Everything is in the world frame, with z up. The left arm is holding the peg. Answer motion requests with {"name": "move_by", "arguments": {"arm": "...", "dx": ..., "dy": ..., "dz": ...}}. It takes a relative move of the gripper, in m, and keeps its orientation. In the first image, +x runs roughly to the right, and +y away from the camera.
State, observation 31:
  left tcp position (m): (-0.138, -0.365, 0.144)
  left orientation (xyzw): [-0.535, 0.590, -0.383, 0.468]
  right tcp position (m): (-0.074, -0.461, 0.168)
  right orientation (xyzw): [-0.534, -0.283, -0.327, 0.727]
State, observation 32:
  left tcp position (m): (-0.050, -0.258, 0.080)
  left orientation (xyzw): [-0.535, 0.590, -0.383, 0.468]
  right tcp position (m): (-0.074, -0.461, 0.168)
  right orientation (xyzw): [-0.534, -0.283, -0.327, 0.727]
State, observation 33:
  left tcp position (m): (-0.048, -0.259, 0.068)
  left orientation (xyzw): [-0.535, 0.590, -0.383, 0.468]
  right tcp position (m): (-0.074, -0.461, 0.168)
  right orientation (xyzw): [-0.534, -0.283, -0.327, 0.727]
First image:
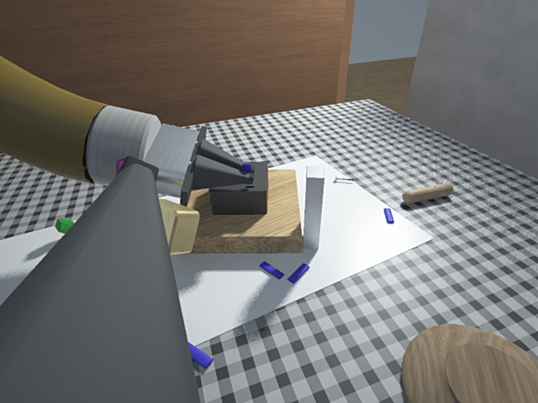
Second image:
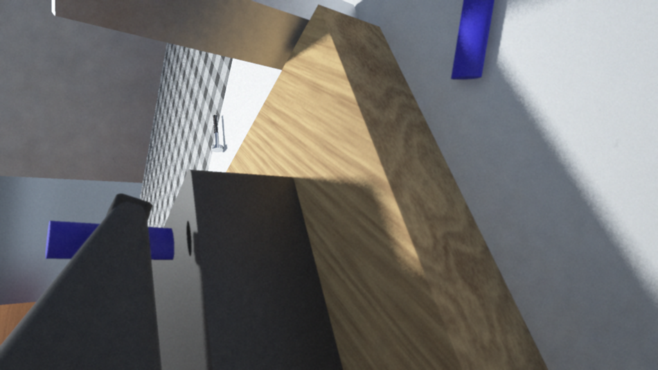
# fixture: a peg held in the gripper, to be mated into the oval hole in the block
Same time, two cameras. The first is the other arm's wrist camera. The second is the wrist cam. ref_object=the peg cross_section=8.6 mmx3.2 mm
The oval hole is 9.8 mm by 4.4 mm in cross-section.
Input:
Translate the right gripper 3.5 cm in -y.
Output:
{"name": "move_by", "arguments": {"arm": "right", "dx": 0.000, "dy": -0.035, "dz": 0.000}}
